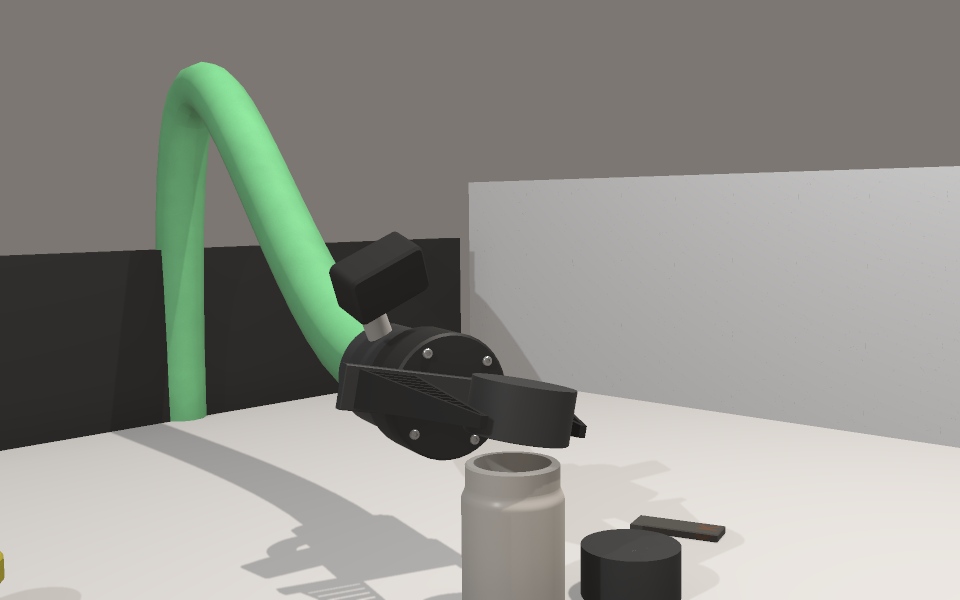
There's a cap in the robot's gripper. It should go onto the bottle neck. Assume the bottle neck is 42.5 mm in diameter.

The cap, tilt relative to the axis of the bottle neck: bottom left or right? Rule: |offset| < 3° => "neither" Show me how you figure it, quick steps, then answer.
Bottom at x=516, y=437
20 mm back along its center line: x=523, y=392
If it were straight, that would be at x=515, y=392
The difference has a component of 7.5 px right
At about 2.26 px/mm, that's 7.5 / 2.26 = 3.3 mm
Its tail end leans asin(3.3 / 20) = 9° that way, so its bottom points left
So: left
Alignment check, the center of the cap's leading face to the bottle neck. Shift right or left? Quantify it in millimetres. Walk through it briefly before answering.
Bottom at x=516, y=437, bottle neck at x=512, y=462
Gap along the axis ≈ 11.2 mm
Pushed straight on, it lands at x=516, y=461
Its miss has a component of 3.7 px right
Scale that way ≈ 2.25 px/mm
Offset = 3.7 / 2.25 = 1.6 mm
So: 1.6 mm left
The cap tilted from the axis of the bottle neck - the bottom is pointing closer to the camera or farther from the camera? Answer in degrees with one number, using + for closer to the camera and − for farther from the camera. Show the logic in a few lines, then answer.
If it were straight, the cap would be seen about 77° from end-on
It's seen about 83° from end-on
Its tail end leans 83 - 77 = 6° farther from the camera, so its bottom points closer to the camera
So: 6
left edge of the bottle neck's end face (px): x=466, y=462
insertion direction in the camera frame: [0.01, 1.00, 0.09]
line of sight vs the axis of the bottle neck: 76°
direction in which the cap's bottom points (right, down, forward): [-0.16, 0.99, 0.00]
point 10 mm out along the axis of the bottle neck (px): x=512, y=440
